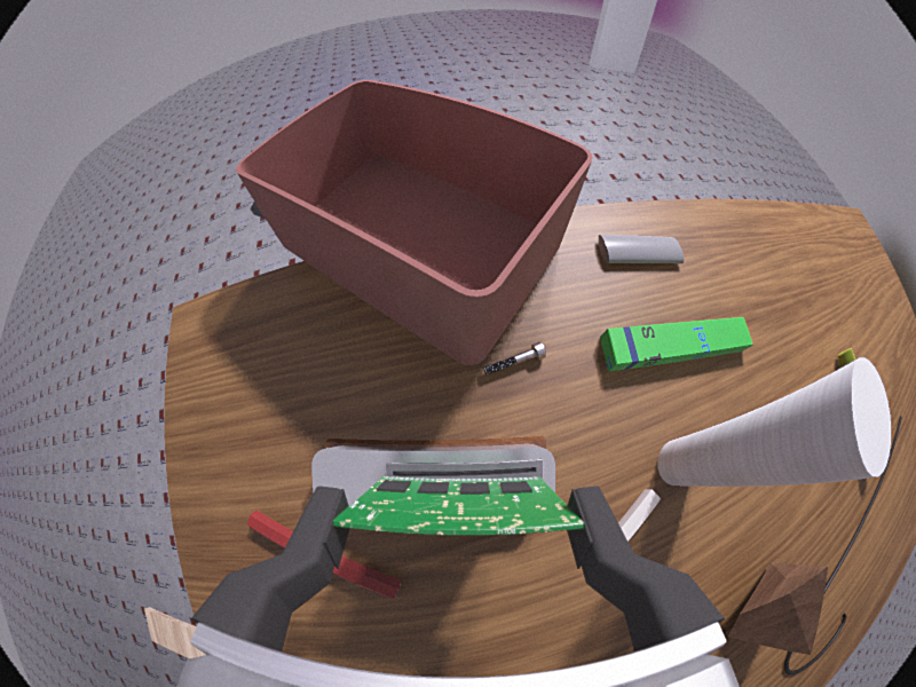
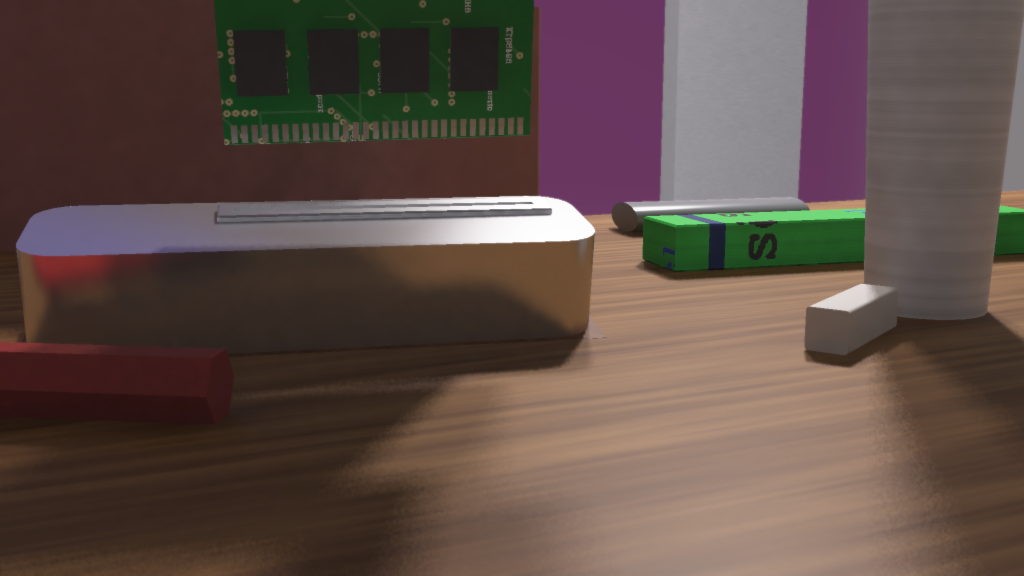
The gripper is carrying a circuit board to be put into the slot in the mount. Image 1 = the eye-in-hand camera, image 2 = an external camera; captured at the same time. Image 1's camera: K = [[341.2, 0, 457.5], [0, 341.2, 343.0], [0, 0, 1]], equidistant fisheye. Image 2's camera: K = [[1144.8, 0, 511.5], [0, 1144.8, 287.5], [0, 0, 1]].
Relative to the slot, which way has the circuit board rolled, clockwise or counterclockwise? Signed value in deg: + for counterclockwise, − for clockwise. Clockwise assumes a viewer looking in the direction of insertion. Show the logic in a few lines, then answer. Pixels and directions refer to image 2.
Across its leading end, its midline runs from (230, 144) to (524, 134)
Matched to the slot, that would run from (230, 145) to (523, 134)
So it's rolled about 1° clockwise
Answer: -1

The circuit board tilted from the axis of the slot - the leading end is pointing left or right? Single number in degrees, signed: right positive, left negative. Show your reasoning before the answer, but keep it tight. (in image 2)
Leading end at (380, 139)
20 mm back along its center line: (378, 41)
If it were straight, that would be at (381, 40)
The difference has a component of 2.3 px left
At about 5.08 px/mm, that's 2.3 / 5.08 = 0.5 mm
Its back end leans asin(0.5 / 20) = 1° that way, so its leading end points right
Answer: +1

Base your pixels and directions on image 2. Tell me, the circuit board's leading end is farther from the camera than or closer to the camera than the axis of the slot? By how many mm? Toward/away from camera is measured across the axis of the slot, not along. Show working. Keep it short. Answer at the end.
Leading end at (380, 139), slot at (388, 206)
Gap along the axis ≈ 14.3 mm
Pushed straight in, it lands at (380, 207)
Its miss has a component of 0.9 px closer to the camera
Scale that way ≈ 1.31 px/mm
Offset = 0.9 / 1.31 = 0.7 mm
Answer: 0.7 mm closer

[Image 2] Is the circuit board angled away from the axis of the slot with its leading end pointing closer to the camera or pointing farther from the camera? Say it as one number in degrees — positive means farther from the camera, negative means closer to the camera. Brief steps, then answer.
Leading end at (380, 139)
20 mm back along its center line: (378, 41)
If it were straight, that would be at (381, 40)
The difference has a component of 0.8 px closer to the camera
At about 0.71 px/mm, that's 0.8 / 0.71 = 1.1 mm
Its back end leans asin(1.1 / 20) = 3° that way, so its leading end points farther from the camera
Answer: +3
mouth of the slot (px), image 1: (464, 473)
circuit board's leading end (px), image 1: (461, 480)
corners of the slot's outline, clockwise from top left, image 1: (393, 471), (535, 467), (535, 472), (393, 476)
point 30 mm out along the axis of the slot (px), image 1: (466, 487)
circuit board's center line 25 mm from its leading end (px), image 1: (459, 498)
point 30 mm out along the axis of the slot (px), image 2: (388, 62)
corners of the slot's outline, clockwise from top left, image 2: (236, 208), (529, 201), (532, 204), (236, 211)
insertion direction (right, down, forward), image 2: [-0.04, 0.94, 0.34]
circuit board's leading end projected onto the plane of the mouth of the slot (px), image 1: (461, 474)
